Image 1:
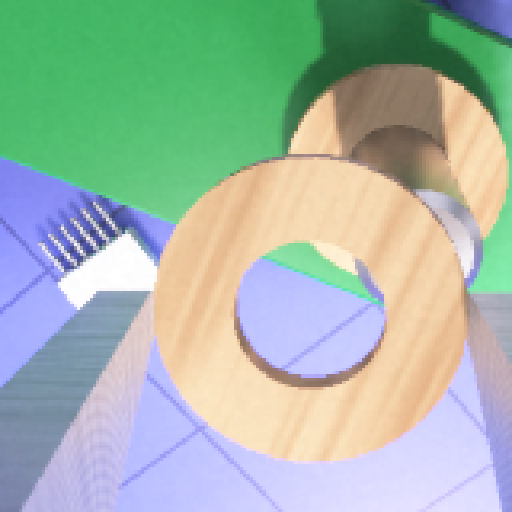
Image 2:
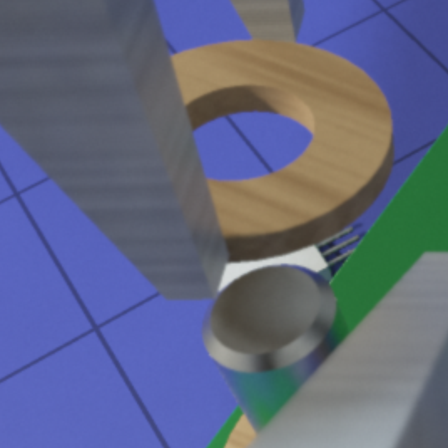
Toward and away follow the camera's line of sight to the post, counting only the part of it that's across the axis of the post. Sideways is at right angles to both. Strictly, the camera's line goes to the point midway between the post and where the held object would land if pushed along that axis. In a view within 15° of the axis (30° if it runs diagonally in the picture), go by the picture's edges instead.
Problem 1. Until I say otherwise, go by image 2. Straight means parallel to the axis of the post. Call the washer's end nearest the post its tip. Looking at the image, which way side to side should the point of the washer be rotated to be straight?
Right
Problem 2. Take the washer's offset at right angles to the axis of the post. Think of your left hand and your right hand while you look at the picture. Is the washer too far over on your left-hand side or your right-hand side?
It's too far over on the right-hand side.
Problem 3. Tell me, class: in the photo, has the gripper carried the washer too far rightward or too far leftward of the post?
It has carried it too far rightward.
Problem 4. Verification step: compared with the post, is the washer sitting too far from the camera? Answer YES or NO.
YES
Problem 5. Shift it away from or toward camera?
Toward
